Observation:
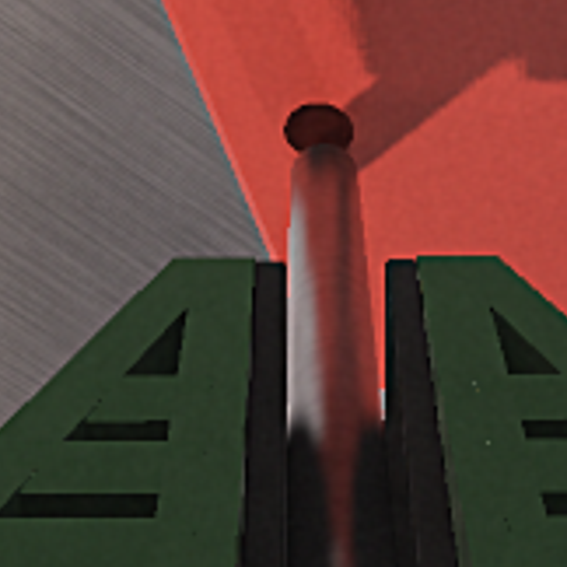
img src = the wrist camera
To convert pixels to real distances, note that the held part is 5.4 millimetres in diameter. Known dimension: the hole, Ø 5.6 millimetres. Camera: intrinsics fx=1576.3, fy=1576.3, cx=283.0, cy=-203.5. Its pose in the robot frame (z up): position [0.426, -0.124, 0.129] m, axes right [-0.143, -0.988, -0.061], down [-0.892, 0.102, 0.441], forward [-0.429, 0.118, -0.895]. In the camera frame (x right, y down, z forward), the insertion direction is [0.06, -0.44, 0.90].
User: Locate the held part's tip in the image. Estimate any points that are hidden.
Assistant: (324,172)
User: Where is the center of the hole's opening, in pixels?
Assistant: (318,131)
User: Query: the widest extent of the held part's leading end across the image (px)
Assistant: 50 px
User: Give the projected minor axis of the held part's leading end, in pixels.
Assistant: 47 px
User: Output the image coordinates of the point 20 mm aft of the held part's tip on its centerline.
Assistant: (329,288)
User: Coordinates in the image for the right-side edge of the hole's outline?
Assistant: (353,133)
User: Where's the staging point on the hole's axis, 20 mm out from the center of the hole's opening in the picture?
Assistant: (306,317)
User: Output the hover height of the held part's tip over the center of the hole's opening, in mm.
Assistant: 2.0 mm
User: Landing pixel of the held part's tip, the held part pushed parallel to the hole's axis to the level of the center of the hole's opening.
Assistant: (325,156)
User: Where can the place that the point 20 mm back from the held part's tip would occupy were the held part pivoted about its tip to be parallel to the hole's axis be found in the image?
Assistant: (312,367)
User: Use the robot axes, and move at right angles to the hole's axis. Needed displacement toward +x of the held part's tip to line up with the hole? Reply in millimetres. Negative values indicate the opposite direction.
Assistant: 2.5
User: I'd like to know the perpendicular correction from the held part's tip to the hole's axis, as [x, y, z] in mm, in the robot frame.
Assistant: [2.5, 0.2, 0.0]
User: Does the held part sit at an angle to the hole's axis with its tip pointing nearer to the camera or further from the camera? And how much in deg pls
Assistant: Further, 18 degrees
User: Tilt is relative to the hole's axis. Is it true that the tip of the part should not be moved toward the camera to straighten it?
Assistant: No
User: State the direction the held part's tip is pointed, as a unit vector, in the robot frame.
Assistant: [-0.30, 0.09, -0.95]
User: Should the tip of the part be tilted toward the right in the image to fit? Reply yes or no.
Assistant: yes
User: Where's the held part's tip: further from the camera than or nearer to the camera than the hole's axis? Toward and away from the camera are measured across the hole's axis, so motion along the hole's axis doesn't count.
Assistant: Further
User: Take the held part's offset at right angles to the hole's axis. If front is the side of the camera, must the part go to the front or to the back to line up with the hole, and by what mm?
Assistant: To the front, 2.5 mm.
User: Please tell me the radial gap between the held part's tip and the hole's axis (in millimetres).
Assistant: 2.5 mm
